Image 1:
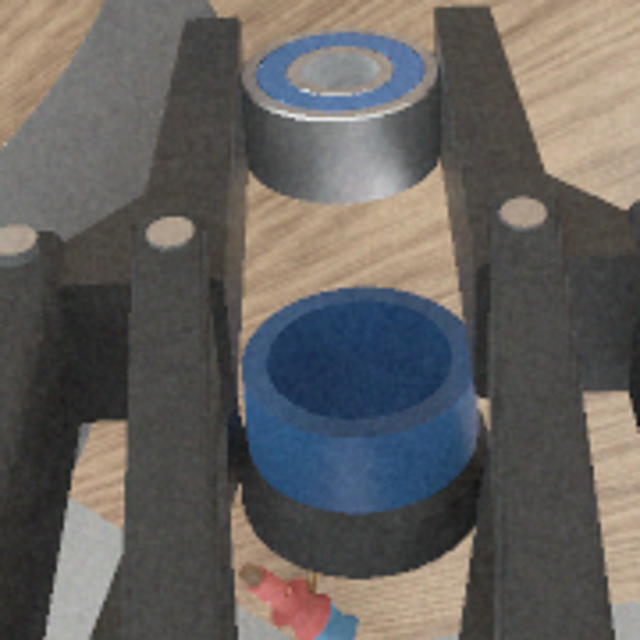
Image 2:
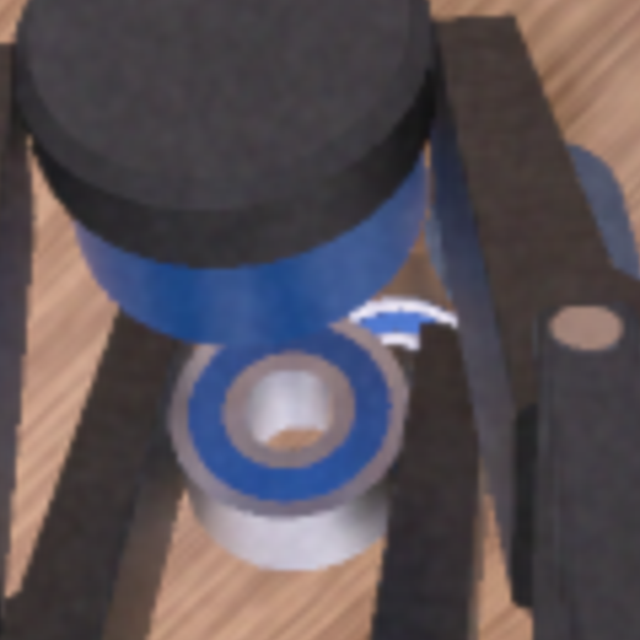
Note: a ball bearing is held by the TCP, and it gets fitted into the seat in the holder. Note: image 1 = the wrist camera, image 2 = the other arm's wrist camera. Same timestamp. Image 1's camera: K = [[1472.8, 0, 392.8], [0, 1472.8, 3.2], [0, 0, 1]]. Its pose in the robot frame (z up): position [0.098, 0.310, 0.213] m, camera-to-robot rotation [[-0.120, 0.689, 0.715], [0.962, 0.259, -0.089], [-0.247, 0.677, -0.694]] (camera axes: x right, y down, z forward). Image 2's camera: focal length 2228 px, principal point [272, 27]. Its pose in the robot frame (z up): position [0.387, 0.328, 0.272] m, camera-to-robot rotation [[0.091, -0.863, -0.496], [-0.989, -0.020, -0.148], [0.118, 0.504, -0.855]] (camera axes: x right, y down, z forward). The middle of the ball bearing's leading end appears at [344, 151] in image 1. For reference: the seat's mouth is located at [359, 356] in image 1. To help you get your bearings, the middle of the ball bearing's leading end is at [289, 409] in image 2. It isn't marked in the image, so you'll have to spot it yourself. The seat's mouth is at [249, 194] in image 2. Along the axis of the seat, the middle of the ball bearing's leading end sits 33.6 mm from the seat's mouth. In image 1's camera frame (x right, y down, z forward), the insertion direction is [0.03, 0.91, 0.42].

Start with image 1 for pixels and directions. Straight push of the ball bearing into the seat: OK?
Not yet. Shift the ball bearing 0.001 m to the right and 0.002 m further from the camera. Then push it straight in.
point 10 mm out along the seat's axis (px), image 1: [356, 296]
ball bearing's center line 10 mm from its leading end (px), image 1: [340, 79]
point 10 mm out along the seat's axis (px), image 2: [261, 257]
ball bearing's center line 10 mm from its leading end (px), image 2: [298, 458]
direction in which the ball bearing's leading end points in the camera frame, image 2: [-0.10, -0.64, -0.76]
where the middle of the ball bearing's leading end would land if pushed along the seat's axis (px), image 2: [253, 216]
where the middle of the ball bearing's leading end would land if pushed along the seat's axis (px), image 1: [354, 368]
